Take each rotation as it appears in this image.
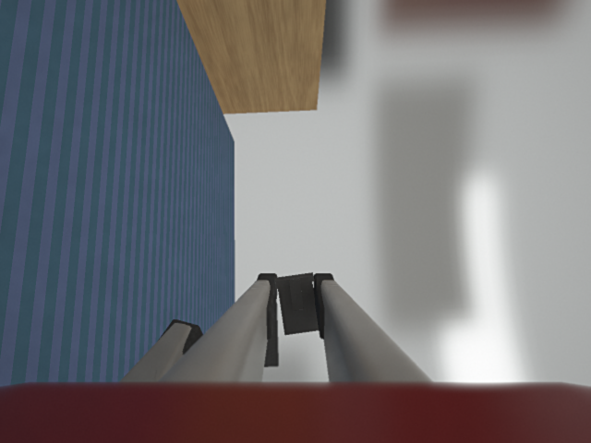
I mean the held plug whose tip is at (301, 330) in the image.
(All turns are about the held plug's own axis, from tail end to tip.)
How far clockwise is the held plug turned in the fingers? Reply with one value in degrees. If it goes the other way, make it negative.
-2
